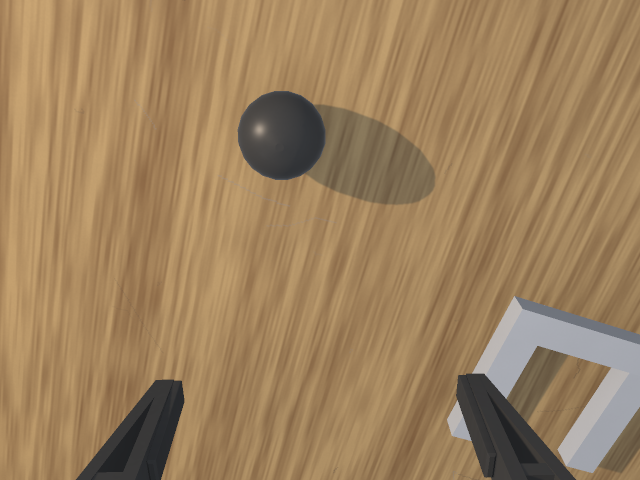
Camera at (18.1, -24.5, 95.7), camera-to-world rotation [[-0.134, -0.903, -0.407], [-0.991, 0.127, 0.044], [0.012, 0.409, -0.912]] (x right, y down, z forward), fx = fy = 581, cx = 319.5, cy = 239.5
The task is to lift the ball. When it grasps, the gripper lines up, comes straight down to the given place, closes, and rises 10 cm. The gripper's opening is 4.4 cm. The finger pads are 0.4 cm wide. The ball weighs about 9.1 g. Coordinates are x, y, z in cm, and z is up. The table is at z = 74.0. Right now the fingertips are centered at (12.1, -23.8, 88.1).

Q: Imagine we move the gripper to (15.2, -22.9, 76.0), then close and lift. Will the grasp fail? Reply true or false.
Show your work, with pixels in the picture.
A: Open fingertips: (209, 82) and (342, 79)
Their height above the table: 2.0 cm
Way in: clear.
Between the pads: nothing. They close 0.3 cm to the side of it.
Answer: true
